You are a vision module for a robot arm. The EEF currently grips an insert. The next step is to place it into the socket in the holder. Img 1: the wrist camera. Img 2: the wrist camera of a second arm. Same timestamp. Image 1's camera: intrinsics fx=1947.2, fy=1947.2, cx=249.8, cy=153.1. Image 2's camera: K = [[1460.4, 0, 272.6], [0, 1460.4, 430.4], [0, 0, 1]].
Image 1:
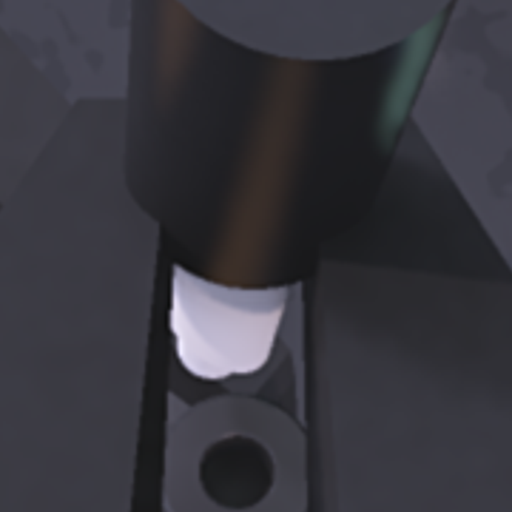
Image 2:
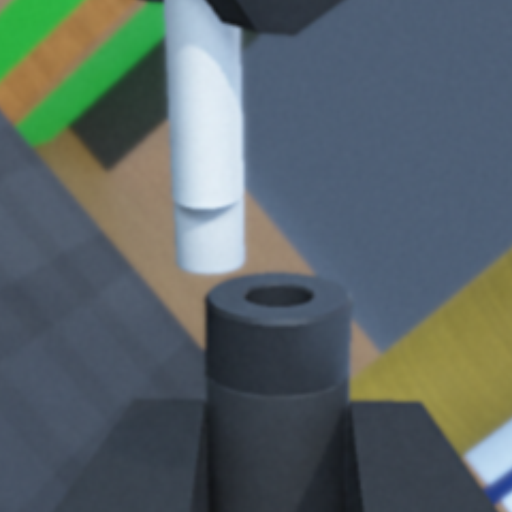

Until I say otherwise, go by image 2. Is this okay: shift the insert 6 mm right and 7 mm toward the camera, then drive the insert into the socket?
Not yet. That move goes the wrong way. Shift the insert 6 mm right and 7 mm away from the camera. Then push it straight in.
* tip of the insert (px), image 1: (212, 344)
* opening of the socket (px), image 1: (238, 471)
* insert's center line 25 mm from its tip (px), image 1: (233, 249)
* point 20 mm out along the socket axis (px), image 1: (247, 414)
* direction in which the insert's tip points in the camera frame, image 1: [-0.08, 0.35, 0.93]
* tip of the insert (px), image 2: (210, 264)
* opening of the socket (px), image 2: (278, 294)
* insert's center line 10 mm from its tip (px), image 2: (206, 143)
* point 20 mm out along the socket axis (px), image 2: (280, 67)
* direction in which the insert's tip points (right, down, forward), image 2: [0.01, 0.92, 0.40]
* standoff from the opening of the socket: 5 mm
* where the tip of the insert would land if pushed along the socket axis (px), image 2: (210, 324)
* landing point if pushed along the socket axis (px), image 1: (210, 361)
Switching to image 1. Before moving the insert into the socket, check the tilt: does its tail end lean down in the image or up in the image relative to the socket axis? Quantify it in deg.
0 degrees
